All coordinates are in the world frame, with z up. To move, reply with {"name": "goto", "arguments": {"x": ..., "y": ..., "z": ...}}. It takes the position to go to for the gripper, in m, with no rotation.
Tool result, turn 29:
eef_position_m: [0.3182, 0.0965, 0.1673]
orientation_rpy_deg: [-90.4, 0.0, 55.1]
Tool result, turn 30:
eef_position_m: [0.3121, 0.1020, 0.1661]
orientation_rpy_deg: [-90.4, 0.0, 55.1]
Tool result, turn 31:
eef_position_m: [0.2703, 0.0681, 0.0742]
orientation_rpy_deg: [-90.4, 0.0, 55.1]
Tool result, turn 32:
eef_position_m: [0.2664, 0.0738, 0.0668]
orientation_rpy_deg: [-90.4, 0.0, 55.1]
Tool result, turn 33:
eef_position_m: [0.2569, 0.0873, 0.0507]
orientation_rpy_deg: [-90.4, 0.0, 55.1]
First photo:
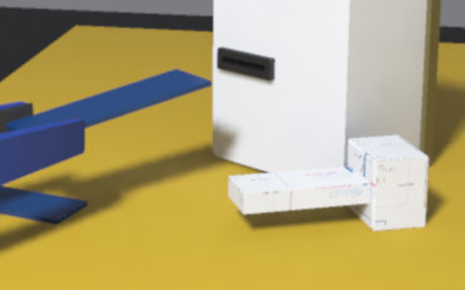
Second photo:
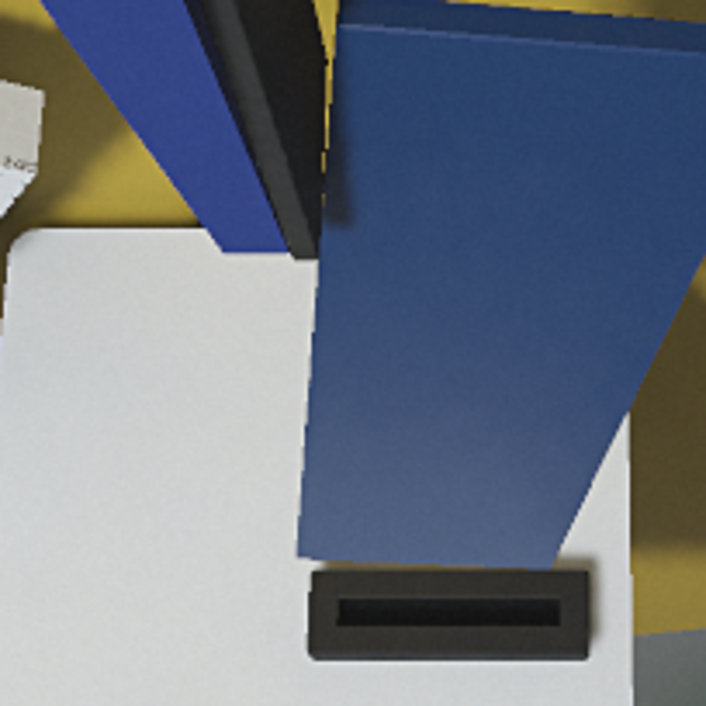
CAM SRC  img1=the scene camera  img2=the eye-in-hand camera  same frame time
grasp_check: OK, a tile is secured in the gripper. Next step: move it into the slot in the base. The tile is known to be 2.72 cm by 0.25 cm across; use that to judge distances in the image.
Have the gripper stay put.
{"name": "goto", "arguments": {"x": 0.2569, "y": 0.0873, "z": 0.0507}}
